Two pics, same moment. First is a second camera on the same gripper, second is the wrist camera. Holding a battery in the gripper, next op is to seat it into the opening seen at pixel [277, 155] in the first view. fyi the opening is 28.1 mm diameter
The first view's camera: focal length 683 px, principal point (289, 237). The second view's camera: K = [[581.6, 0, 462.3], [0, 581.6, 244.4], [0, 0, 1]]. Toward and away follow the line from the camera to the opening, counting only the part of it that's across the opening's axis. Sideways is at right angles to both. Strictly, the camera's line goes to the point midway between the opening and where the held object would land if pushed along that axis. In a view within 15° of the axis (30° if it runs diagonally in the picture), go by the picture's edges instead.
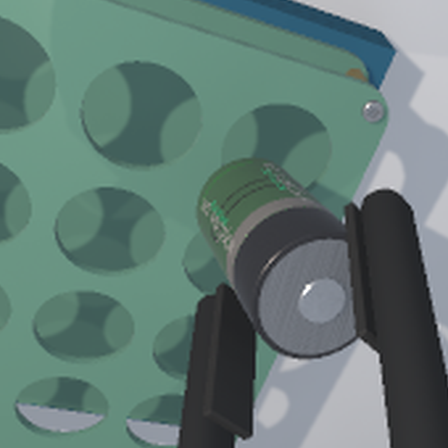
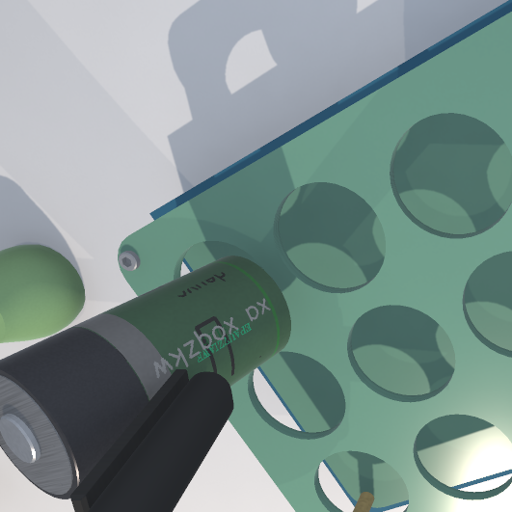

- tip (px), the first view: (248, 208)
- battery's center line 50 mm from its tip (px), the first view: (320, 298)
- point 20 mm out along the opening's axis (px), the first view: (287, 197)
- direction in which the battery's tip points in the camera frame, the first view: [-0.32, -0.37, 0.87]
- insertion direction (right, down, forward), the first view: [-0.13, -0.56, 0.82]
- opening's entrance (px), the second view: (223, 292)
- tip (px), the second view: (249, 306)
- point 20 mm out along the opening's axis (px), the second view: (174, 330)
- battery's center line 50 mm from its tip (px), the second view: (24, 436)
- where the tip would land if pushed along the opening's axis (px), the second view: (267, 290)
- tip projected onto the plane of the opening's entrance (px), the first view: (245, 189)
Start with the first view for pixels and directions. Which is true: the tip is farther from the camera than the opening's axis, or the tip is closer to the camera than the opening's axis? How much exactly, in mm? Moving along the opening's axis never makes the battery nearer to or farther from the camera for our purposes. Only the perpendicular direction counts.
farther, 8.0 mm
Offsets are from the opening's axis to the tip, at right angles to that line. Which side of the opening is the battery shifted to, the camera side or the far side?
The far side, 8.0 mm.
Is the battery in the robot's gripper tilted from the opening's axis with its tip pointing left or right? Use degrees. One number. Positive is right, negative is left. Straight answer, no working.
-13
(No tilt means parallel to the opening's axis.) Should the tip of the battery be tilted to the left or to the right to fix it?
The tip should be tilted to the right.
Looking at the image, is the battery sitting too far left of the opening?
Yes
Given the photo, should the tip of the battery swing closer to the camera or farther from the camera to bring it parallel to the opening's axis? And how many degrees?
closer, 10 degrees
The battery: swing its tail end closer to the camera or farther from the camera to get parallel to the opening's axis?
farther
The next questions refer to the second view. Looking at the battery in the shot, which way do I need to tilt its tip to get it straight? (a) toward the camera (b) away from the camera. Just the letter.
b
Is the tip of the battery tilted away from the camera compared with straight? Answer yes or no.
no
